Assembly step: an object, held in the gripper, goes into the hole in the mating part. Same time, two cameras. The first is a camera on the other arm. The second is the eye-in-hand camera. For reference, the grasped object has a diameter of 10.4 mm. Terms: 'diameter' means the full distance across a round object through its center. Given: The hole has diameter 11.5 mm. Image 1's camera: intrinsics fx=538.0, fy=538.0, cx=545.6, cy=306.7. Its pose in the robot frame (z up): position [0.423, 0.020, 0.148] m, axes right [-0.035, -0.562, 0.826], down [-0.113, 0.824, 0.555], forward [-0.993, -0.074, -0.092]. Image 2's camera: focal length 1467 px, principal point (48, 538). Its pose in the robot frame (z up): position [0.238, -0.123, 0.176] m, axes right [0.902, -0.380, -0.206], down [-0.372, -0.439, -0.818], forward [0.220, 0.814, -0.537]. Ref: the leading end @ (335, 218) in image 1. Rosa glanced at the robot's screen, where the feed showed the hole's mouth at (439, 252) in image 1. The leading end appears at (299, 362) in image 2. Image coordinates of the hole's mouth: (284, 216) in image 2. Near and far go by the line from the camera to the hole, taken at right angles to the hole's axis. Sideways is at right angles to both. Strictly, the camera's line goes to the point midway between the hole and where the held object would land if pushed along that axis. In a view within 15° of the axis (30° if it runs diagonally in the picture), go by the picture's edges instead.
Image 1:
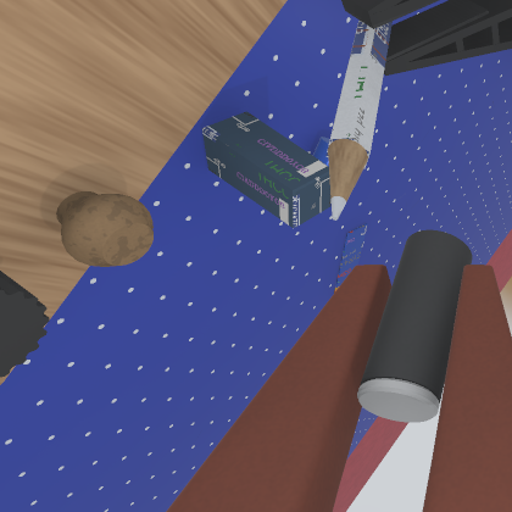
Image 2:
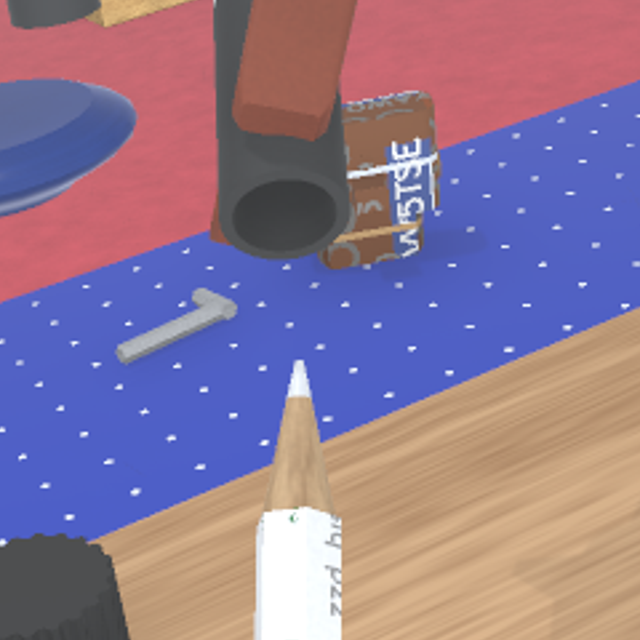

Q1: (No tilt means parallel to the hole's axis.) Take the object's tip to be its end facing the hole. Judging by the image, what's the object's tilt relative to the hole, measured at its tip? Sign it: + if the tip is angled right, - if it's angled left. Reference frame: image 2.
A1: 3.4°

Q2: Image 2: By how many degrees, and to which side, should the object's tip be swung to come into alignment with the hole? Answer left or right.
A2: 3.4 degrees, left

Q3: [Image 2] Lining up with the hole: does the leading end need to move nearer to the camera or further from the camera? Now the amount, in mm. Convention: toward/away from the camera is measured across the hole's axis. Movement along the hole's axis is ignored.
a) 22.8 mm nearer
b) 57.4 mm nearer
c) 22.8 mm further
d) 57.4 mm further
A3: a

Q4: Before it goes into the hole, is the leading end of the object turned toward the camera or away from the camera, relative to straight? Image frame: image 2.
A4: toward

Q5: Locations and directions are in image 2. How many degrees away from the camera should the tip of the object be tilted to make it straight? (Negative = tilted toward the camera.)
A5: 9.8°
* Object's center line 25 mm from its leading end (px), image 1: (350, 144)
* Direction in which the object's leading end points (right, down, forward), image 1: [0.08, 0.81, -0.58]
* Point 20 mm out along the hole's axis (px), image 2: (292, 362)
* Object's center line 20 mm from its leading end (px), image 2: (298, 514)
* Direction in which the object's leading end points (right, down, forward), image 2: [0.06, -0.94, 0.34]
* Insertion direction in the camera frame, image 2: [0.04, -0.86, 0.50]
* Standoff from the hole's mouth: 3.0 mm
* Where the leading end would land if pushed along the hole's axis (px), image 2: (298, 342)
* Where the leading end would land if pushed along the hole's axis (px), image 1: (330, 229)

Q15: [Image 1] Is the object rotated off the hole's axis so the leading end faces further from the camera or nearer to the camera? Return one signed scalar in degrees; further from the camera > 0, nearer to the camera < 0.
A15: -5.7
